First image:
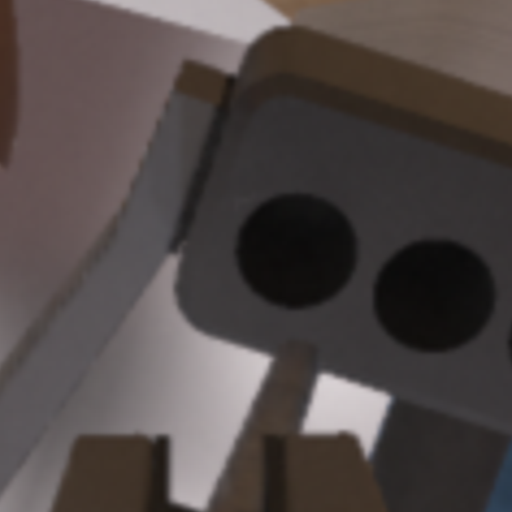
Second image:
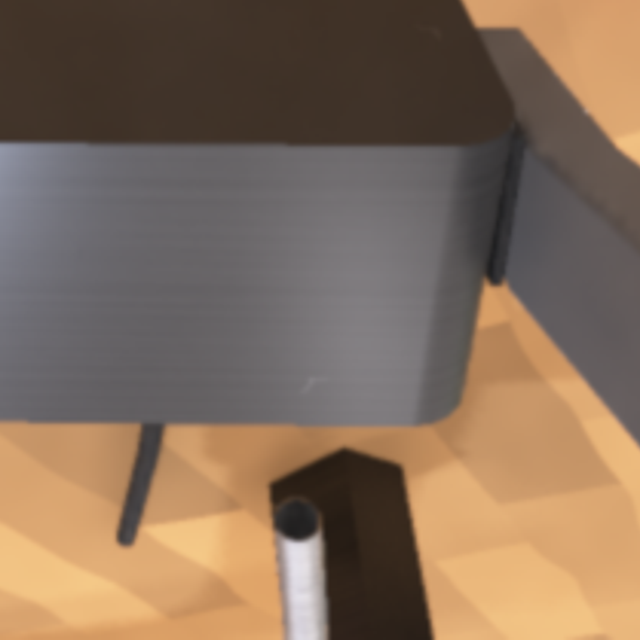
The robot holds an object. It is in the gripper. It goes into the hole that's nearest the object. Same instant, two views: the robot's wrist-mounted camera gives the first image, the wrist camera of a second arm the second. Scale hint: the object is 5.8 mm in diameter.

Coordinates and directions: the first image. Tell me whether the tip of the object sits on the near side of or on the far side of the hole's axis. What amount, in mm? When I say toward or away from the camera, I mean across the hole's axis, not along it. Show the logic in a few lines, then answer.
The first image: leading end at (297, 363), hole at (296, 251)
The second image: leading end at (297, 519), hole at (324, 330)
Let g be the gap along the axis, d the offset away from the first image's camera, and s the offset to the right in the first image
s ≈ 0.4 mm
In the first image it looks 12.7 mm out along the axis: 0.3 g + 0.96 d = 12.7
In the second image it looks 22.4 mm out along the axis: 0.71 g + 0.7 d - 0.06 s = 22.4
Solving: g = 26.8 mm, d = 4.9 mm
So: Far side, 4.9 mm

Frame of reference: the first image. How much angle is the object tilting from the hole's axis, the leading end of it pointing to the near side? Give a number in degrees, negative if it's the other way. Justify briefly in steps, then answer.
Leading end at (297, 363)
30 mm back along its center line: (266, 442)
If it were straight, that would be at (294, 475)
The difference has a component of 30.5 px to the near side
At about 9.48 px/mm, that's 30.5 / 9.48 = 3.2 mm
Its tail end leans asin(3.2 / 30) = 6° that way, so its leading end points to the far side
So: -6

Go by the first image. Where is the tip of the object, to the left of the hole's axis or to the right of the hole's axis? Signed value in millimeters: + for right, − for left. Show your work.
Leading end at (297, 363), hole at (296, 251)
Gap along the axis ≈ 26.5 mm
Pushed straight in, it lands at (298, 289)
Its miss has a component of 2.9 px right
Scale that way ≈ 7.9 px/mm
Offset = 2.9 / 7.9 = 0.4 mm
So: 0.4

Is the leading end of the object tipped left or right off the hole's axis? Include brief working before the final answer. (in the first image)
Leading end at (297, 363)
30 mm back along its center line: (266, 442)
If it were straight, that would be at (294, 475)
The difference has a component of 28.8 px left
At about 10.48 px/mm, that's 28.8 / 10.48 = 2.7 mm
Its tail end leans asin(2.7 / 30) = 5° that way, so its leading end points right
So: Right
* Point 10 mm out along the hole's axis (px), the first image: (296, 276)
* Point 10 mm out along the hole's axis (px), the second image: (317, 392)
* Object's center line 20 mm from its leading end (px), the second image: (303, 610)
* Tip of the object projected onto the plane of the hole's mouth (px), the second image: (313, 361)
